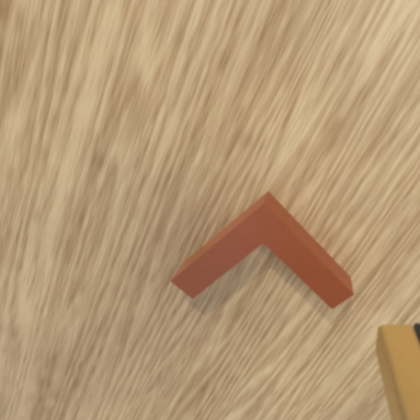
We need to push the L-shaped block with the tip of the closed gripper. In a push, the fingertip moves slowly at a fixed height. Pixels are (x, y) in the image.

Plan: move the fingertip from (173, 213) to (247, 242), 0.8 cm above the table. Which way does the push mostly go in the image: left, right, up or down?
right

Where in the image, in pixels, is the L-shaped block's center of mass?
(266, 253)

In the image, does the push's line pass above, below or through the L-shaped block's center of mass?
Through it

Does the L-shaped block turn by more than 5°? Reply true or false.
false
